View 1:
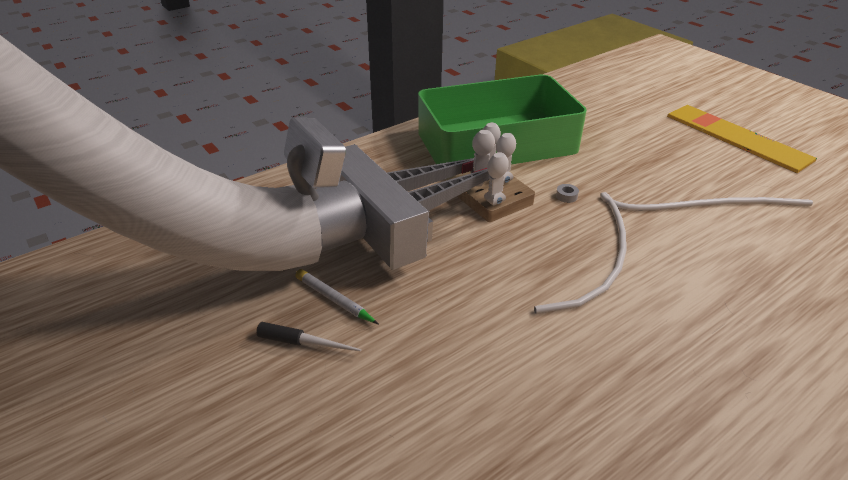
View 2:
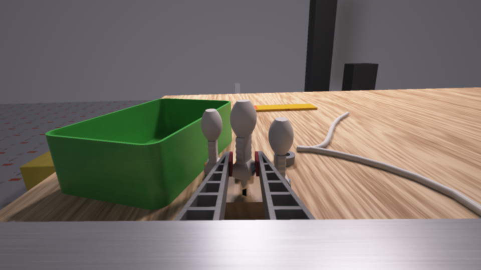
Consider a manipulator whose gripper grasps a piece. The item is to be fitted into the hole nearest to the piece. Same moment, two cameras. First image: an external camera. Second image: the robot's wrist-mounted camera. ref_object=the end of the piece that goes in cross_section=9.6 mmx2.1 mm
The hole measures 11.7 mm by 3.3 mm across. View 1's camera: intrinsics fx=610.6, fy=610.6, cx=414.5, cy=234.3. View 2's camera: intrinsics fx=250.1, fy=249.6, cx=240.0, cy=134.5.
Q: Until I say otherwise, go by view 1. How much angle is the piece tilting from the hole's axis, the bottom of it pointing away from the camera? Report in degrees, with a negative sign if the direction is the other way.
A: -1

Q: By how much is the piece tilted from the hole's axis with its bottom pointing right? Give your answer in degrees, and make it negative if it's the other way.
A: -2

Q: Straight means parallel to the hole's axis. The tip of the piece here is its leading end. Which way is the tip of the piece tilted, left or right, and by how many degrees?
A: Left, 2 degrees

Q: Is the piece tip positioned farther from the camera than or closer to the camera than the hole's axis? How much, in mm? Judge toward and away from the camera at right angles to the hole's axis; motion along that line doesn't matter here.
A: closer, 0.8 mm

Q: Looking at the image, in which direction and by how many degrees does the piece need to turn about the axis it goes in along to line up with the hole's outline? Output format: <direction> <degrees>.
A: counterclockwise 25

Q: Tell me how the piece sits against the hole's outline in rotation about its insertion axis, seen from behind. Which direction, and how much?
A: Clockwise, 25 degrees
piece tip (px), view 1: [478, 186]
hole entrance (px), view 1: [479, 190]
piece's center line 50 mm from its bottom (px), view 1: [483, 144]
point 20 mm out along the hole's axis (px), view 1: [480, 174]
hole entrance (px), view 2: [244, 192]
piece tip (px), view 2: [244, 186]
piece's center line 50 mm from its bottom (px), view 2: [243, 121]
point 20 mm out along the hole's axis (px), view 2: [244, 168]
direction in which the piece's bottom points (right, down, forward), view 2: [0.01, 0.96, 0.27]
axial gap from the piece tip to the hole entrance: 6.0 mm
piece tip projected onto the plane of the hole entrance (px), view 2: [244, 193]
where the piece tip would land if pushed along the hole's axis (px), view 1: [478, 190]
